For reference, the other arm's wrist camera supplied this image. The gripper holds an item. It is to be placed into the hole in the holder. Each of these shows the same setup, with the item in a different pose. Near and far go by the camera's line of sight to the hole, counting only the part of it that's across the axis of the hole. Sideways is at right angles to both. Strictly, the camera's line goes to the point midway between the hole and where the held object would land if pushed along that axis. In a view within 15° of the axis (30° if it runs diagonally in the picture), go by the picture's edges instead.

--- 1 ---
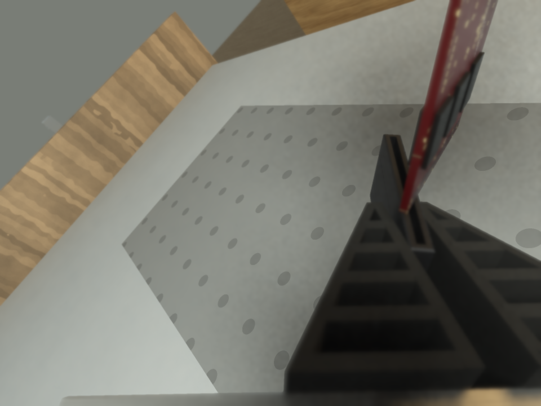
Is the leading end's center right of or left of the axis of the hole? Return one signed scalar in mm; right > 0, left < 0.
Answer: 5.0

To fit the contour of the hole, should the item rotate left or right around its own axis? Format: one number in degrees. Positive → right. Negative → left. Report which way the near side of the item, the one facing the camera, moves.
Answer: 28
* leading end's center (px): x=432, y=163
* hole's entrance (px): x=404, y=180
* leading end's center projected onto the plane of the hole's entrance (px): x=428, y=176

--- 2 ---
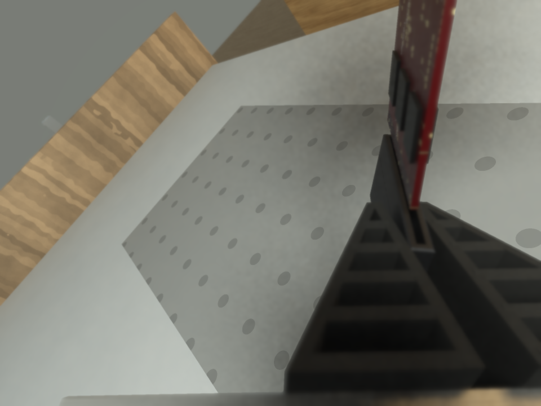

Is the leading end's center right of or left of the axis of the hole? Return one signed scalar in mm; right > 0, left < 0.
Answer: -2.6

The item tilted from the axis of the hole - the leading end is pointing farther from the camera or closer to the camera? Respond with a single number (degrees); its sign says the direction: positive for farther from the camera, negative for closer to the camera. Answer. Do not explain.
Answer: 0

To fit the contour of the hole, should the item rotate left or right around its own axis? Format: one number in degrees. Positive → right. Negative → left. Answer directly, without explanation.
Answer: 1
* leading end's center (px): x=399, y=157
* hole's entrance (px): x=404, y=180
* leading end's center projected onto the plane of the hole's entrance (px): x=397, y=165

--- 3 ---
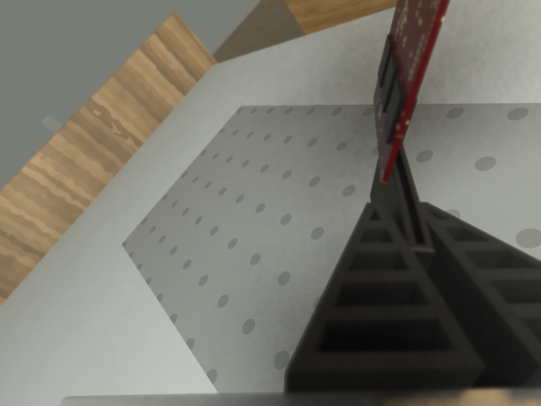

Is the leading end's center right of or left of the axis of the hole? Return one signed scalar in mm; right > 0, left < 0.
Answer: -9.2

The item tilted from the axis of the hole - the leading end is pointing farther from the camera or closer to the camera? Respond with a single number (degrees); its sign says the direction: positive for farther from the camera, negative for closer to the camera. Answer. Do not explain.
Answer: 3

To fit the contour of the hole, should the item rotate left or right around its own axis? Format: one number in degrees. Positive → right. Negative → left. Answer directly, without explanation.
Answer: 2
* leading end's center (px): x=379, y=135
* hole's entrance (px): x=404, y=180
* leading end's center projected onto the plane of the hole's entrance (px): x=377, y=139

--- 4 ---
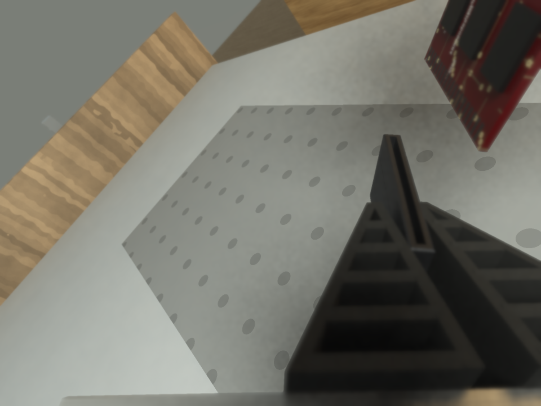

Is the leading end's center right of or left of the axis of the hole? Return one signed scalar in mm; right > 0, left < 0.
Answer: 3.9

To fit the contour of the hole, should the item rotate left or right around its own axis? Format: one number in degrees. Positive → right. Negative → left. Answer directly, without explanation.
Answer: -2
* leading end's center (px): x=449, y=97
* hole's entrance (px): x=404, y=180
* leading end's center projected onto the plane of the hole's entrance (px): x=424, y=170
